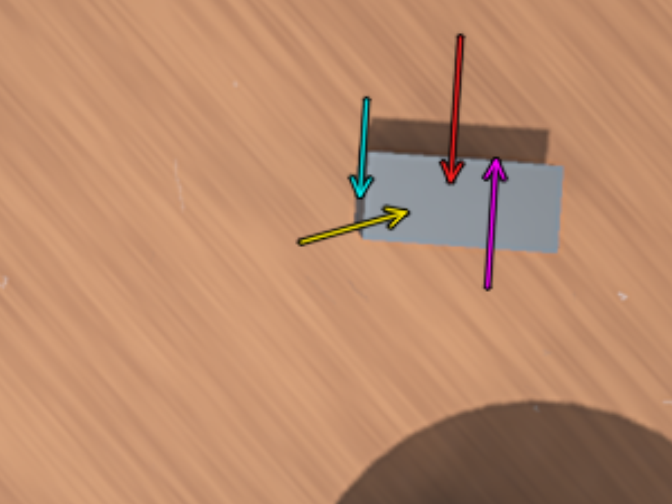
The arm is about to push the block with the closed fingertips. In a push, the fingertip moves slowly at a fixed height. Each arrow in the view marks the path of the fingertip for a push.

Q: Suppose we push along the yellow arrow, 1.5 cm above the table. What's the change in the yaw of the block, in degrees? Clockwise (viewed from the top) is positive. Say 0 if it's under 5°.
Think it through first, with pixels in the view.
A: The push goes from (300, 242) to (405, 212).
In the view, it goes mostly right.
The center of mass is at (451, 198).
The push's line passes through the center of mass.
Pushing right, through the center of mass, slides it with almost no turn.
Answer: 0
